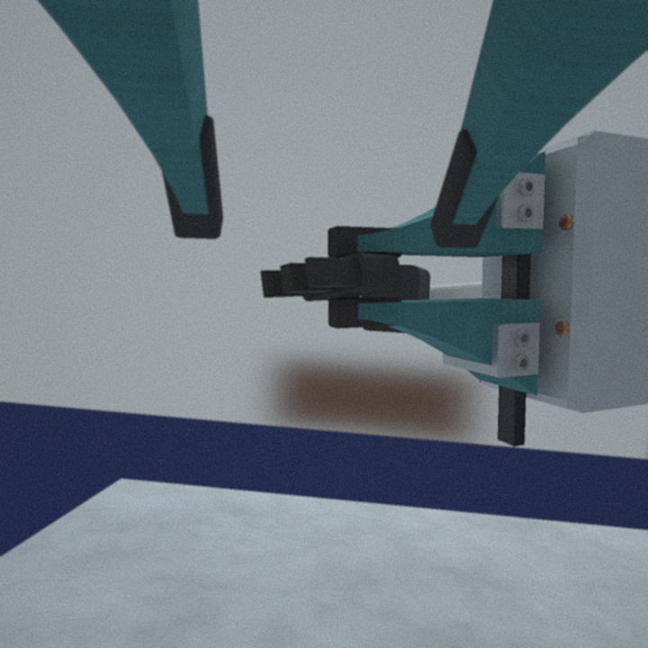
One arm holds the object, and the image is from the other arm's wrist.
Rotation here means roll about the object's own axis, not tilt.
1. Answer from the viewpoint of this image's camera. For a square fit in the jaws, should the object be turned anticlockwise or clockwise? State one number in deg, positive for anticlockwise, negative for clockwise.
-9
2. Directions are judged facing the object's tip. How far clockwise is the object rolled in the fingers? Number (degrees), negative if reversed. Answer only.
-9
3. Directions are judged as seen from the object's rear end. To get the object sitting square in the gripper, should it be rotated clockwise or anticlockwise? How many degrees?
9° anticlockwise
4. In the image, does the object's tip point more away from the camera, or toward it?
Toward
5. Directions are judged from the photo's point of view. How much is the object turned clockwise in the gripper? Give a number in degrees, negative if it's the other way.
-9
